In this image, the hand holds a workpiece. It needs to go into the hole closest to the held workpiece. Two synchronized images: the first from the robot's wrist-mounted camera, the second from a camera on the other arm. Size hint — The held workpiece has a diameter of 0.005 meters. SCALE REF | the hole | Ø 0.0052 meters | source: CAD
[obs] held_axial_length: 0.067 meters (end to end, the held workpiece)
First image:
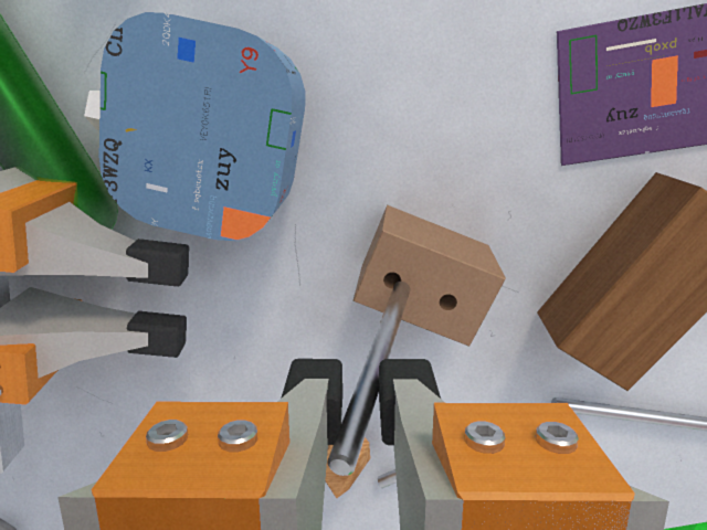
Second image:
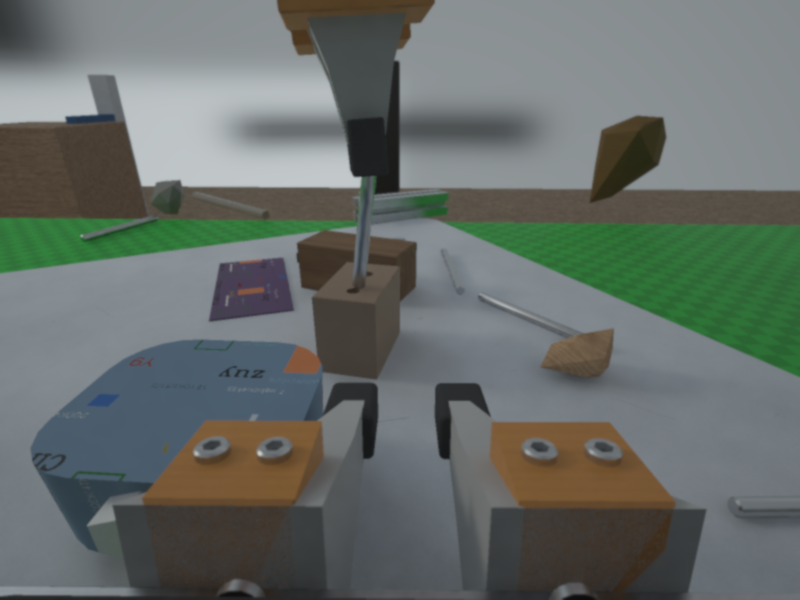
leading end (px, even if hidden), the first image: (402, 288)
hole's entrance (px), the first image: (392, 280)
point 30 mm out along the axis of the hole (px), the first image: (388, 326)
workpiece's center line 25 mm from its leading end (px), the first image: (385, 335)
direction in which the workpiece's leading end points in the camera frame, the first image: [0.25, -0.43, 0.87]
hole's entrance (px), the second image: (353, 290)
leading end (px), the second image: (358, 286)
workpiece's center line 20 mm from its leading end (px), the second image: (362, 238)
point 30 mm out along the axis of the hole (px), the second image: (349, 211)
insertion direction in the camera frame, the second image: [0.00, 0.91, 0.42]
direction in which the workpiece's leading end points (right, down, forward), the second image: [-0.13, 0.84, 0.53]
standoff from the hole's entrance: 0.5 mm
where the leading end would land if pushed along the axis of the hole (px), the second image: (358, 287)
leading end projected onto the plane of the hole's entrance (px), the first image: (402, 287)
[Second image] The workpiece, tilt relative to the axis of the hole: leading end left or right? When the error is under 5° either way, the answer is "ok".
left
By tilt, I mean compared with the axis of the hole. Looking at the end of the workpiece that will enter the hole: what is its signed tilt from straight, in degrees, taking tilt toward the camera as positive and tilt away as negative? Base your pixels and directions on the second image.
-8°
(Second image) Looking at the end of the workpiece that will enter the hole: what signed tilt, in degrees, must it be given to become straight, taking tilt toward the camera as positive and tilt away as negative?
8°
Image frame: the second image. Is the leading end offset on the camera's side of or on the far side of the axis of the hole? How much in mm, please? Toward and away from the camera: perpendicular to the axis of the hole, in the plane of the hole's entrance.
3.0 mm to the far side
